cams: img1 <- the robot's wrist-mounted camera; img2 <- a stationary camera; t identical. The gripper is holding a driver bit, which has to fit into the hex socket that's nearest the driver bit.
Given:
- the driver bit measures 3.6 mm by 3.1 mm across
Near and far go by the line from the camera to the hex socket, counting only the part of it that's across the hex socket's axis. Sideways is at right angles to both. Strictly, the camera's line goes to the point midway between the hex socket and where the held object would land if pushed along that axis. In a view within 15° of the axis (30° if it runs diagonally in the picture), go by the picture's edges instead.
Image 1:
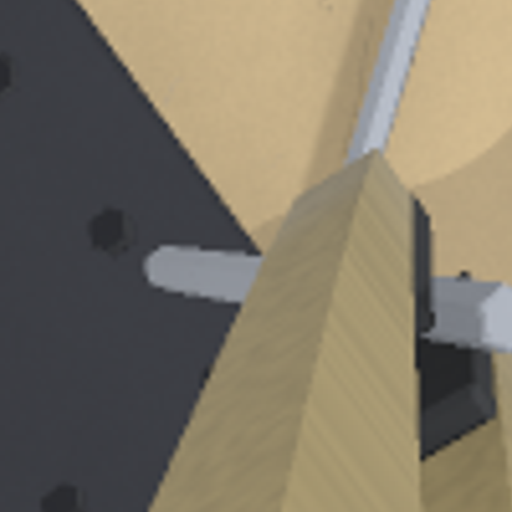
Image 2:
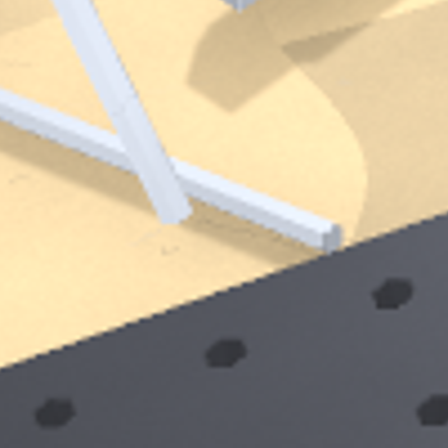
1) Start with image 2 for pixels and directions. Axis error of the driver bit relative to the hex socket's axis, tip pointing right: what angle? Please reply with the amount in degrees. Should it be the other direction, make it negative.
2.5

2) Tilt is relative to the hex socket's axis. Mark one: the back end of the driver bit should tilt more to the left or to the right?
right

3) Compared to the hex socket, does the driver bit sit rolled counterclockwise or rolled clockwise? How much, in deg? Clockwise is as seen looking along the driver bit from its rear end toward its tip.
Unclear from this view: somewhere between 13.0° clockwise and 16.0° counterclockwise. A closer look or another angle would help.

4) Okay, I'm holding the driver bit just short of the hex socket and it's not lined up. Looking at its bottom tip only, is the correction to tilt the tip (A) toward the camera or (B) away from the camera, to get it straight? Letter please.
B

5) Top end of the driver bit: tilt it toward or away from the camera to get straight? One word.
toward
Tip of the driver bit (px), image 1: (164, 267)
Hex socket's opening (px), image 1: (112, 232)
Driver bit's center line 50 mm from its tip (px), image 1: (387, 300)
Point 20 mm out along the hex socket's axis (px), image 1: (161, 259)
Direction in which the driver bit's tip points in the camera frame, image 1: [-0.40, 0.03, 0.92]
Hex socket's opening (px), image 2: (224, 352)
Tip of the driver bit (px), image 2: (176, 214)
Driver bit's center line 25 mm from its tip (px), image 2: (79, 16)
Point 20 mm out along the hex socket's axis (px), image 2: (164, 210)
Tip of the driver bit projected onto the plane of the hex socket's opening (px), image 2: (233, 349)
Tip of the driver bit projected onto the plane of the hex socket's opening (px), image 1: (117, 241)
